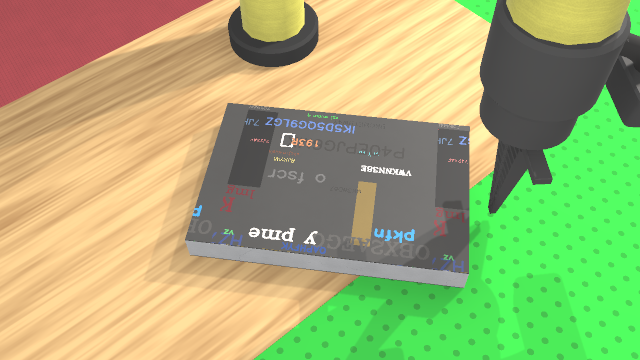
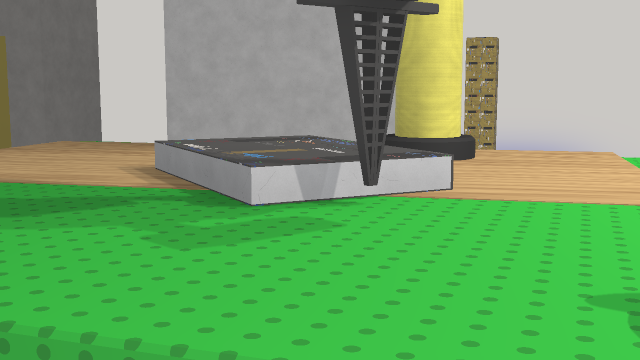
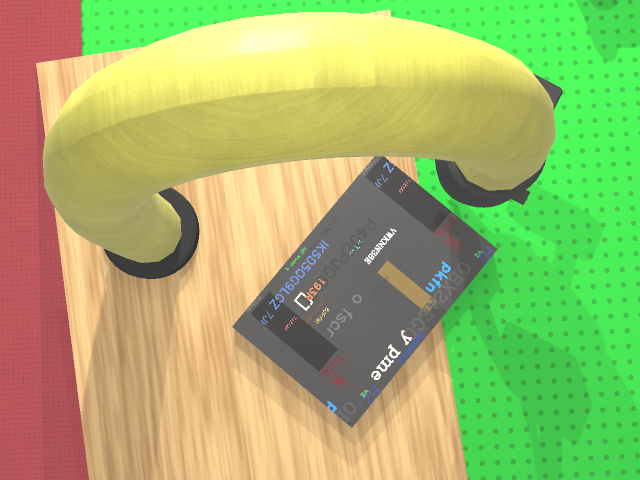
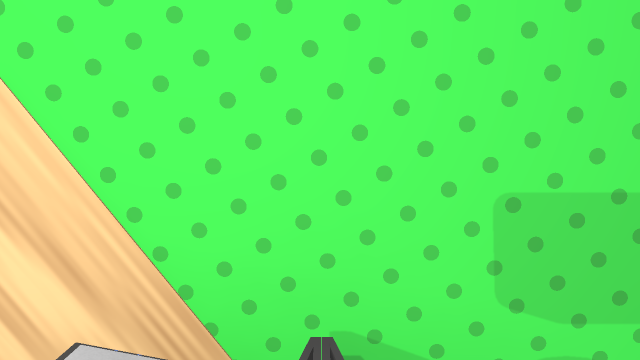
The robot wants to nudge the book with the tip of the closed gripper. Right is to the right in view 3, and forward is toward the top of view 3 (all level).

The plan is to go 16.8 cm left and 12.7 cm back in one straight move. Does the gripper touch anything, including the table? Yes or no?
Yes
